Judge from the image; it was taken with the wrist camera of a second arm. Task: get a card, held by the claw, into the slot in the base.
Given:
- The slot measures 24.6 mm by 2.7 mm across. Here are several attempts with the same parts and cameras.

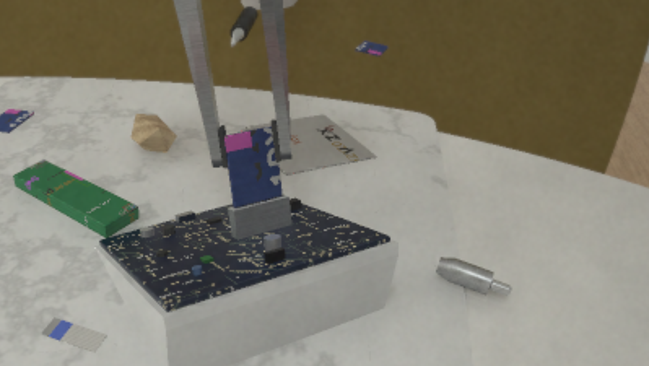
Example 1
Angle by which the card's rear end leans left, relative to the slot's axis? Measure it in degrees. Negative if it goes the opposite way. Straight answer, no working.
0

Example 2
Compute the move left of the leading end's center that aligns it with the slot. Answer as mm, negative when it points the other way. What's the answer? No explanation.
-0.1

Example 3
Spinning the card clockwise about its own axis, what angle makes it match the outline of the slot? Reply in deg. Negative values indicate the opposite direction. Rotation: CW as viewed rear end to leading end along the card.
0
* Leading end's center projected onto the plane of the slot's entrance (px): [258, 201]

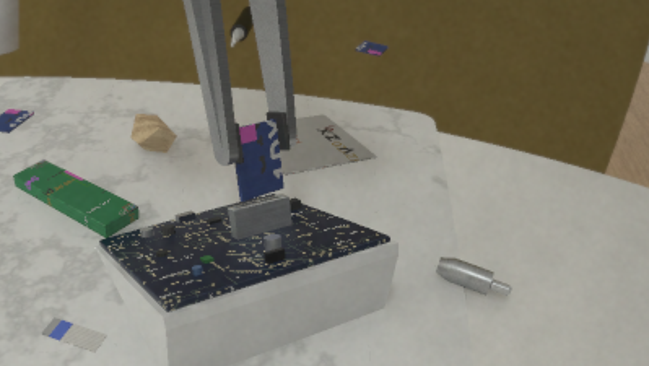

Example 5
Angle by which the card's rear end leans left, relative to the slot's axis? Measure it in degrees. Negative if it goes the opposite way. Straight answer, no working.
0

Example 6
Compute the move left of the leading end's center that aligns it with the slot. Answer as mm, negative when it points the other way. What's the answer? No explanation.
2.1

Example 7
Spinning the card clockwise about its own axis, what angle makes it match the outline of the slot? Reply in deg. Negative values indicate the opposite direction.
11
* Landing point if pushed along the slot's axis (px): [263, 200]

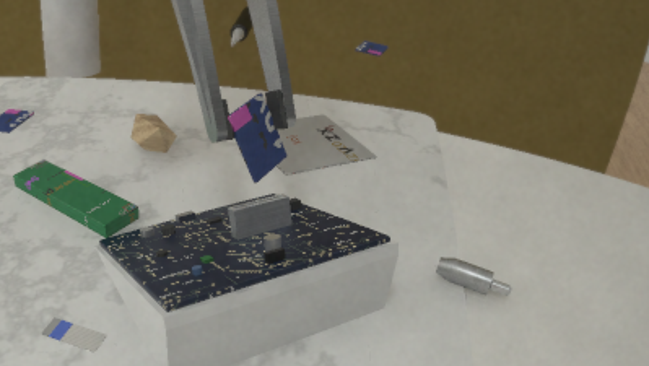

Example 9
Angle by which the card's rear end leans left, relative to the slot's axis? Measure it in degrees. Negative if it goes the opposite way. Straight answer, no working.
14

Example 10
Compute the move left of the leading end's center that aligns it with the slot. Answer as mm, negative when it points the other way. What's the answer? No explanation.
7.3

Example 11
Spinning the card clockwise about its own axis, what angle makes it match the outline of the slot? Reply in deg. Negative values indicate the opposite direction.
22
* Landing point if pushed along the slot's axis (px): [274, 198]
